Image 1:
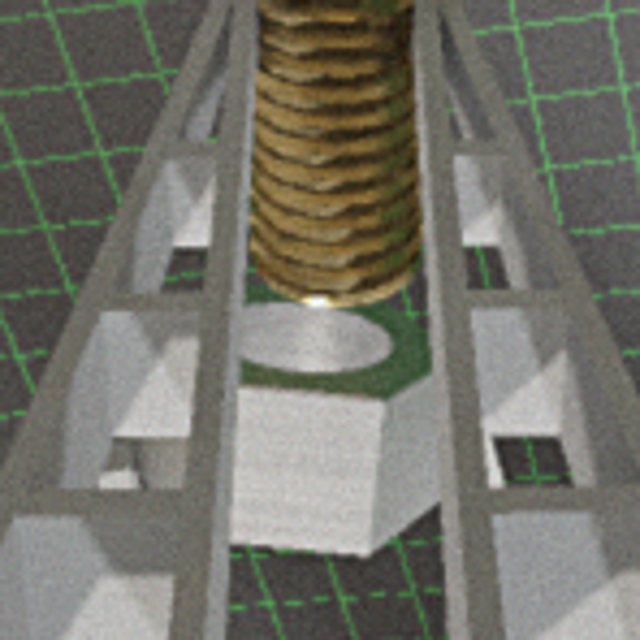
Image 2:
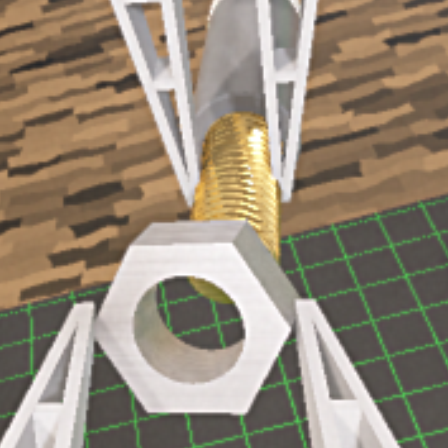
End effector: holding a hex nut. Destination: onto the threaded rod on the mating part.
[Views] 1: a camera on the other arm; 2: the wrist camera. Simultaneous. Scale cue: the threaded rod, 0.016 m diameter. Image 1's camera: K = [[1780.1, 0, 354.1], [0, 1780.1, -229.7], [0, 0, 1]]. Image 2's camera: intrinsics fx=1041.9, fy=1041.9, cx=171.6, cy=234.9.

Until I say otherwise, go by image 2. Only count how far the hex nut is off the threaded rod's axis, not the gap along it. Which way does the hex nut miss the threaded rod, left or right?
left

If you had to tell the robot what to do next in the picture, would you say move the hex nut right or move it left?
I'd say move it right.

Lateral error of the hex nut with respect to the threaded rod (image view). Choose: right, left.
Left

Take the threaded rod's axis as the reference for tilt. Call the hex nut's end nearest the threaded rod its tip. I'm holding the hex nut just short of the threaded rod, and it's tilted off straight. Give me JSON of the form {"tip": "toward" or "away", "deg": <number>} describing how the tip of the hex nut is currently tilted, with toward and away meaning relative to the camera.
{"tip": "away", "deg": 17}

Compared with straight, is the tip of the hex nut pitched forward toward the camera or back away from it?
The tip is pitched back away from the camera.

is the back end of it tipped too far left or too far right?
left

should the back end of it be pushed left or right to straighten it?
right

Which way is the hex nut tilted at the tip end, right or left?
Right
